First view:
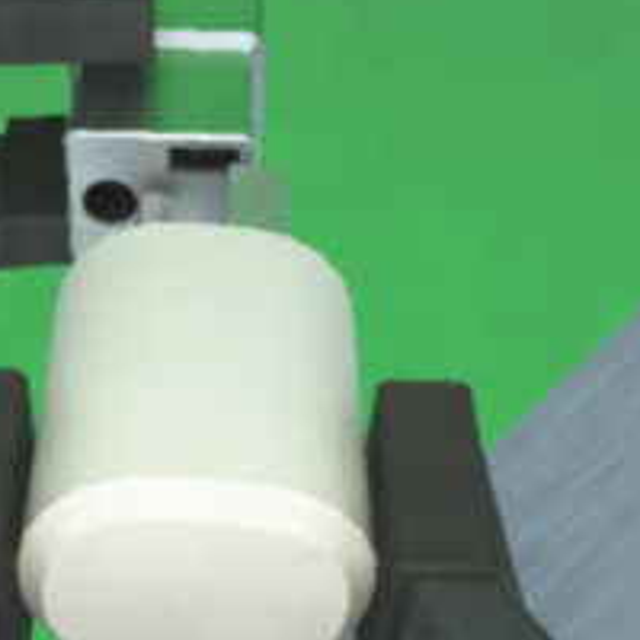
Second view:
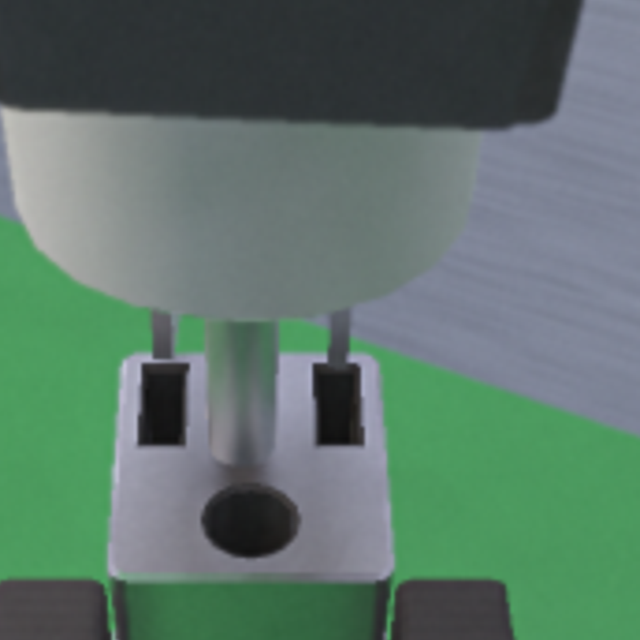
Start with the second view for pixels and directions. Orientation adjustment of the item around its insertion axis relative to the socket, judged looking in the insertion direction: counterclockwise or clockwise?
counterclockwise

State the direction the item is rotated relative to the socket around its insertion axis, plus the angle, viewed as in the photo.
clockwise, 4°

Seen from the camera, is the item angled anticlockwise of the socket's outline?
No

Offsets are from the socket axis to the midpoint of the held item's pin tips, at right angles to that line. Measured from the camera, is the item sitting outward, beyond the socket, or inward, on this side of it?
Outward
